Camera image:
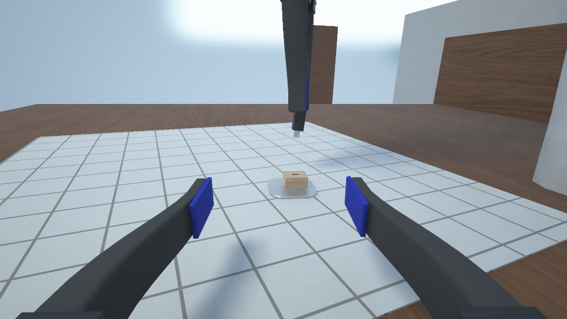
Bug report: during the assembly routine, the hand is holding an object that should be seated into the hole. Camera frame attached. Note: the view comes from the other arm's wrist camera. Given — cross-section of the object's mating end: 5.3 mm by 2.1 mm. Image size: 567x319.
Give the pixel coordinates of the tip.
(296, 137)

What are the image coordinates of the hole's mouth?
(295, 174)

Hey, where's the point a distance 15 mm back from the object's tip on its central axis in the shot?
(298, 121)

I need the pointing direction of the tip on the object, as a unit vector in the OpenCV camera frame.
[-0.13, 0.96, 0.26]

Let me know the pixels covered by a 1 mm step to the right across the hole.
1.2

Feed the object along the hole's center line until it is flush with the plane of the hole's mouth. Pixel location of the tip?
(295, 159)

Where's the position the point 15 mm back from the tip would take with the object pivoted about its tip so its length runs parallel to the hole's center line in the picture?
(296, 121)

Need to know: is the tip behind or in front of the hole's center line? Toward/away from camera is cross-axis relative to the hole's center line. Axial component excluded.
Behind

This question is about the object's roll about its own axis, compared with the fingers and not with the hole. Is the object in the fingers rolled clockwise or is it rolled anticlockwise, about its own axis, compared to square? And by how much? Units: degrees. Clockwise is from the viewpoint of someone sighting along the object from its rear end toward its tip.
Hard to tell from this view: probably between 14 degrees clockwise and 69 degrees anticlockwise. A closer look or another angle would help.

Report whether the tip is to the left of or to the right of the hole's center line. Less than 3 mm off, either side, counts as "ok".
ok

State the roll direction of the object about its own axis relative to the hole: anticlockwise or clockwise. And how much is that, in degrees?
Hard to tell from this view: probably between 15 degrees clockwise and 68 degrees anticlockwise. I'd look again from closer, or from another side.

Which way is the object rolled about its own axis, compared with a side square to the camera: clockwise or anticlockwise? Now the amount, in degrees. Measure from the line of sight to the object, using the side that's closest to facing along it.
Unclear from this view: somewhere between 35 degrees clockwise and 48 degrees anticlockwise. I'd look again from closer, or from another side.

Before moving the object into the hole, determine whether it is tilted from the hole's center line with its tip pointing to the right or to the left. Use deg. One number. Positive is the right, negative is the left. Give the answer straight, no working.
-6

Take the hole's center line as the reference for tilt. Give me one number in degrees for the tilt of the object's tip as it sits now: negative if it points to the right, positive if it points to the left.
+6°

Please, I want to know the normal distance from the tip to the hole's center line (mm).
42.3 mm
